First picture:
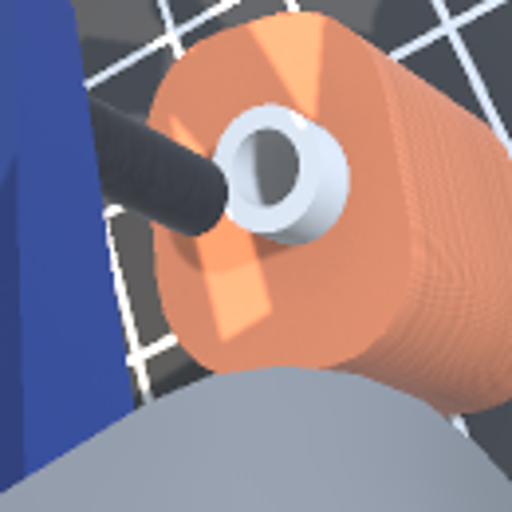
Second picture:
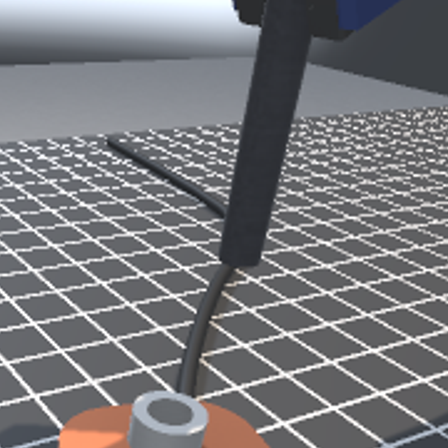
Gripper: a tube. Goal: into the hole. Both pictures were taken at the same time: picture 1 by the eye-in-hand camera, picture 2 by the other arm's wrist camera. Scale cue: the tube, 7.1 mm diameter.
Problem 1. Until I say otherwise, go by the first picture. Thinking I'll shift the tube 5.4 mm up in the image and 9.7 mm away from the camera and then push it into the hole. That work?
Yes. It's already straight, so go ahead.
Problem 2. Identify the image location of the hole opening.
(265, 167)
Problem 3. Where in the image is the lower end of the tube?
(195, 196)
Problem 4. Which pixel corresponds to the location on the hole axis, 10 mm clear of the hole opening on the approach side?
(222, 146)
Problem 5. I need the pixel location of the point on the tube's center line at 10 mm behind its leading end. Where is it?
(137, 167)
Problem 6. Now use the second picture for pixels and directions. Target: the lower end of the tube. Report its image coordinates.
(238, 259)
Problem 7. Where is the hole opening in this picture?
(170, 411)
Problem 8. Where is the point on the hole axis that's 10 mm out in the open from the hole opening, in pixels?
(180, 365)
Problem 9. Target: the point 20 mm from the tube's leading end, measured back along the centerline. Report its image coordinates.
(265, 134)
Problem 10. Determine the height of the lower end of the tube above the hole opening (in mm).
26.9
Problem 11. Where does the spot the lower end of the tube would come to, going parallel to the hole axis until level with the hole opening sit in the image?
(206, 390)
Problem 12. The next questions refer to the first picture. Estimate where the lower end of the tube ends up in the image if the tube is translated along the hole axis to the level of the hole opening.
(321, 250)
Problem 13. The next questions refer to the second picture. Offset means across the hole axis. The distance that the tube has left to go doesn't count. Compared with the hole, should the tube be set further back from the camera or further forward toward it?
Further forward
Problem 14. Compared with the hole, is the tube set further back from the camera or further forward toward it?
Further back
